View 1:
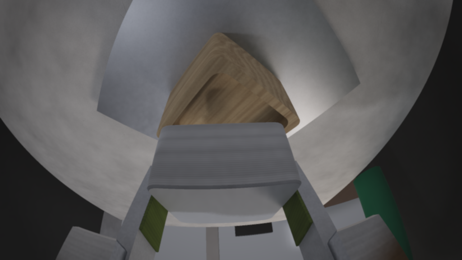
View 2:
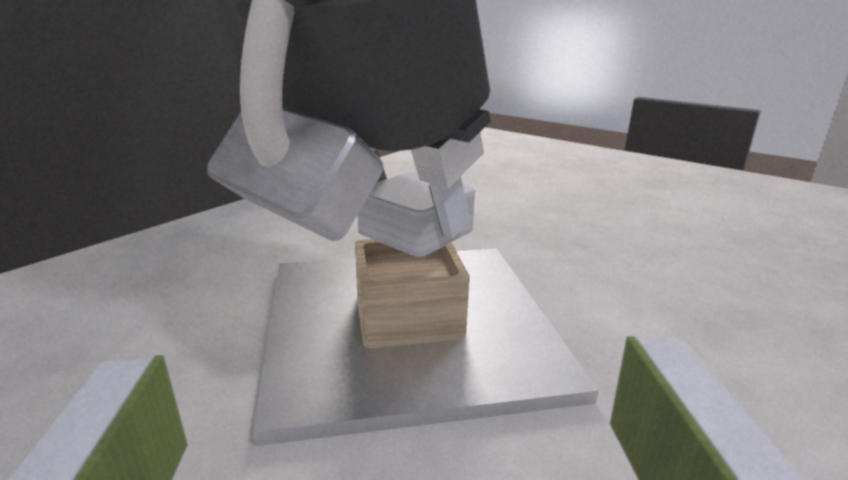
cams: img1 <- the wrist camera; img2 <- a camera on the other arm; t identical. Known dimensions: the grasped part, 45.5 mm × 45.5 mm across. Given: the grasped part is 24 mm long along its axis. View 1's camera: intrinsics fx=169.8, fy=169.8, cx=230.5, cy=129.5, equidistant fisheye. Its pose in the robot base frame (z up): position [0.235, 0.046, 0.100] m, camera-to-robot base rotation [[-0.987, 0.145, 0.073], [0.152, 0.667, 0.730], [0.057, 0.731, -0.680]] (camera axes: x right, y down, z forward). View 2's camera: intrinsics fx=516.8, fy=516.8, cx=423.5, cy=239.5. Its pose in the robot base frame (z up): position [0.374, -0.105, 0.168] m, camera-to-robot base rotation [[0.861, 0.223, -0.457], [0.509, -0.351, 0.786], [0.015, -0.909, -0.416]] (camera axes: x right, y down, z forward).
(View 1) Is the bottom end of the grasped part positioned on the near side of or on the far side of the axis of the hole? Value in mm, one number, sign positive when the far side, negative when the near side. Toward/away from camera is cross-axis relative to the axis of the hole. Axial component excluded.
2.6
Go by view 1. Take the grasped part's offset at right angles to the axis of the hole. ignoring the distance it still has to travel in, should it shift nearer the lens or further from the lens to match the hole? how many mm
nearer the lens, 2.6 mm
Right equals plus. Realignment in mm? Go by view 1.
2.5 mm
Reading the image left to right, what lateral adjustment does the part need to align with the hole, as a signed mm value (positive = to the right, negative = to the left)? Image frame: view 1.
+2.5 mm
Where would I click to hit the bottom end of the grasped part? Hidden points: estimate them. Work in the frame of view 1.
[223, 159]
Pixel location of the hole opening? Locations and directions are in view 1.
[227, 129]
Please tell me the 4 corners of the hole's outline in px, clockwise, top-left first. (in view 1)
[218, 68], [291, 122], [232, 164], [164, 135]
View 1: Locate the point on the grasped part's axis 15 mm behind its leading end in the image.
[224, 190]
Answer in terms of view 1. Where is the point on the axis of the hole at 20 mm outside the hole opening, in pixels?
[229, 164]
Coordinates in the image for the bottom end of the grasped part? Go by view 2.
[415, 231]
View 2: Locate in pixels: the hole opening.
[408, 258]
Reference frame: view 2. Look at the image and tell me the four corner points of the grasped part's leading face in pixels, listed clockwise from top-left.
[356, 232], [412, 210], [474, 230], [420, 258]
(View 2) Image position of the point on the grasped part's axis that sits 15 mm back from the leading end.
[416, 204]
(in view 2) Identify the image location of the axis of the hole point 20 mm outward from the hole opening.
[409, 223]
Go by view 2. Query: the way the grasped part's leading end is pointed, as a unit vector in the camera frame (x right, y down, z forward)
[-0.02, 0.91, 0.42]
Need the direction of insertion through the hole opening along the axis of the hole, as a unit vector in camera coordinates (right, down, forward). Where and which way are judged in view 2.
[-0.02, 0.91, 0.42]
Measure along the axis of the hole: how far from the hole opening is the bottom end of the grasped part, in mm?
15.4 mm
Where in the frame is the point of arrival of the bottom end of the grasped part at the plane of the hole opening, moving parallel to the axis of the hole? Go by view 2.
[415, 257]
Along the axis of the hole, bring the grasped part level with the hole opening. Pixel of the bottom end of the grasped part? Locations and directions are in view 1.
[222, 133]
